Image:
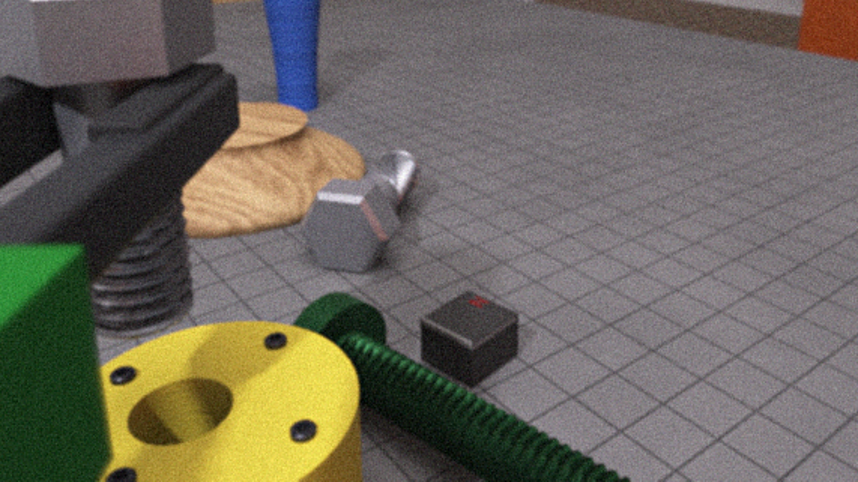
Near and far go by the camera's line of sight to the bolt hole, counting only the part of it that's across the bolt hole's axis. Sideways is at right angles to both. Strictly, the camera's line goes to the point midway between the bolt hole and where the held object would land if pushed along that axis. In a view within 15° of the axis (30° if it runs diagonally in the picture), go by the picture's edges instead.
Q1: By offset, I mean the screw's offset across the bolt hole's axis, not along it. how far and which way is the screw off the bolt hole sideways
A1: 5 mm left
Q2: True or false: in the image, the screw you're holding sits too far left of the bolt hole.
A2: True
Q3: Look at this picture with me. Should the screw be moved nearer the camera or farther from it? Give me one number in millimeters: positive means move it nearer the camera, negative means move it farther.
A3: -2 mm
